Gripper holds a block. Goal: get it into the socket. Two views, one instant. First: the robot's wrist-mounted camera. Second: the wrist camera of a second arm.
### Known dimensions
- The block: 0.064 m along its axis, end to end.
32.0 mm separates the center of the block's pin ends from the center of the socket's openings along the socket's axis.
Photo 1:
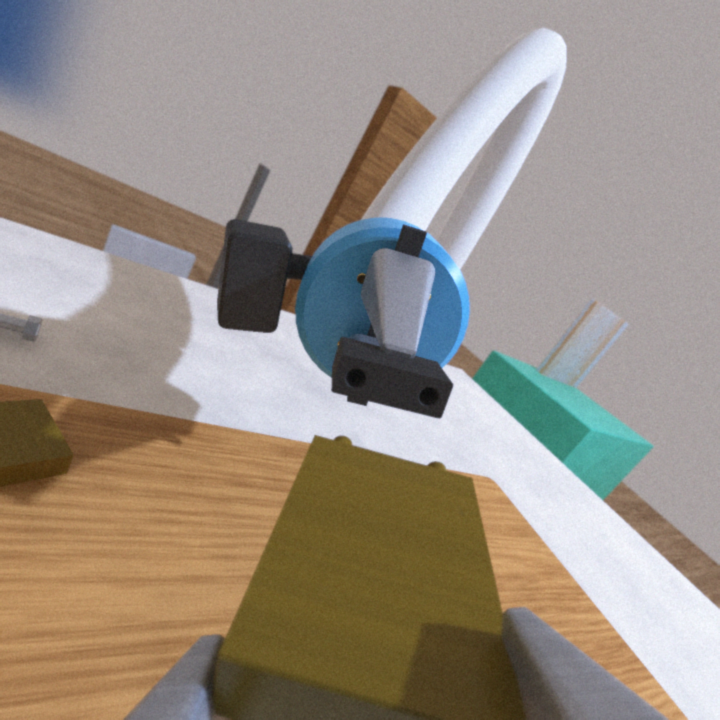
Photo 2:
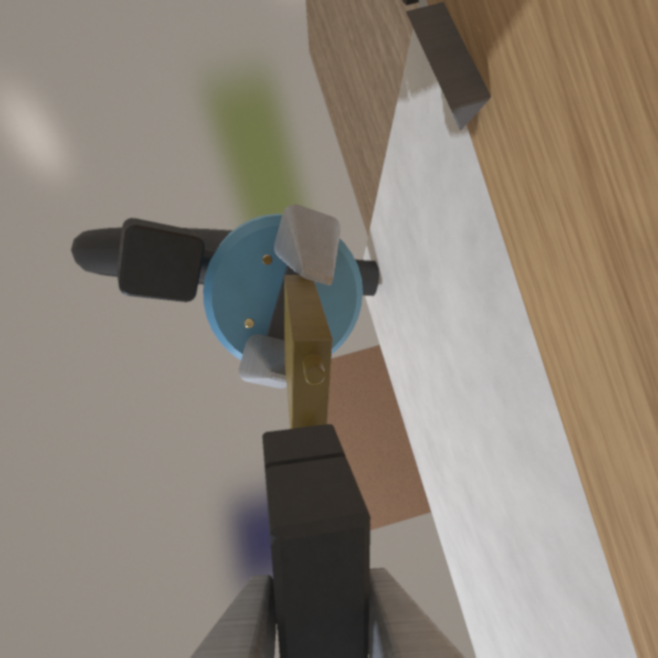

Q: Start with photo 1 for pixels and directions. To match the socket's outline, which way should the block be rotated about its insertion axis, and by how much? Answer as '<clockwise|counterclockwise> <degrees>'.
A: clockwise 2.4

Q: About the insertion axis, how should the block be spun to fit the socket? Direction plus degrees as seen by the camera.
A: CW 2.4°

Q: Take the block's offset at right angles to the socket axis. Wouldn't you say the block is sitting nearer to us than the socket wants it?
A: No

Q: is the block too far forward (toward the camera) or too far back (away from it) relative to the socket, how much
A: too far back, 5.1 mm

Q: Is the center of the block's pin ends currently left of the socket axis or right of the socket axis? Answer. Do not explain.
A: left

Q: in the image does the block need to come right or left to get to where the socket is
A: right

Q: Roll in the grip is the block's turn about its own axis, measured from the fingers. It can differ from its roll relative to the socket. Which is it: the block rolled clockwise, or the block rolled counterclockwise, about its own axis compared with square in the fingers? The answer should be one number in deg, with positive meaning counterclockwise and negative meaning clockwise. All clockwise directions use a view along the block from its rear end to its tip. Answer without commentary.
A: -17.0
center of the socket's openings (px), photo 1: (392, 387)
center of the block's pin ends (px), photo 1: (389, 456)
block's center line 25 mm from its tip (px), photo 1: (382, 519)
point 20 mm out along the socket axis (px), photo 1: (401, 413)
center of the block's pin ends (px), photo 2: (313, 416)
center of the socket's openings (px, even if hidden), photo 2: (302, 513)
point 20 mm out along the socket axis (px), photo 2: (291, 454)
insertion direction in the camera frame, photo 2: [0.20, 0.29, -0.94]
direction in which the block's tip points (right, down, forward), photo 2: [0.14, 0.44, -0.89]
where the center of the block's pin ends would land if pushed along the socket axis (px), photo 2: (340, 495)
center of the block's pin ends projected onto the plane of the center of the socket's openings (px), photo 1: (378, 406)

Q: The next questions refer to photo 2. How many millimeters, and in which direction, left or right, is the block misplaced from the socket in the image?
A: 8.1 mm, right

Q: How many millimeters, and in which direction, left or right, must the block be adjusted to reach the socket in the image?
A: 8.1 mm, left
